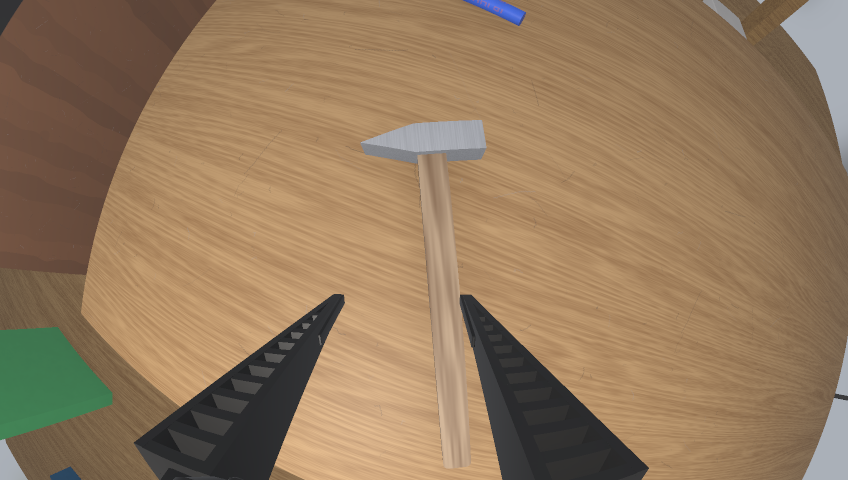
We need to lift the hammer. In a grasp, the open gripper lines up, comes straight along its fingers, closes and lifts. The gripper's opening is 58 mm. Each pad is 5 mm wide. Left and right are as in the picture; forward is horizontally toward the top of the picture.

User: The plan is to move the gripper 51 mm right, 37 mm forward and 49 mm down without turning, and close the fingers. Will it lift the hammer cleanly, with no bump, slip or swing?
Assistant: No

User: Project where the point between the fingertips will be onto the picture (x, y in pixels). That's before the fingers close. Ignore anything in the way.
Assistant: (483, 238)
